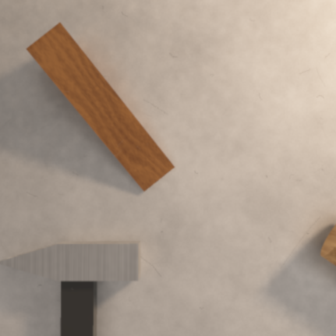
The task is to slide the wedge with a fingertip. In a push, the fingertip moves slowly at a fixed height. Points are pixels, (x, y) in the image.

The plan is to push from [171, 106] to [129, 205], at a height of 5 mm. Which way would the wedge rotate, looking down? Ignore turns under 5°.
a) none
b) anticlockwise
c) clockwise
c
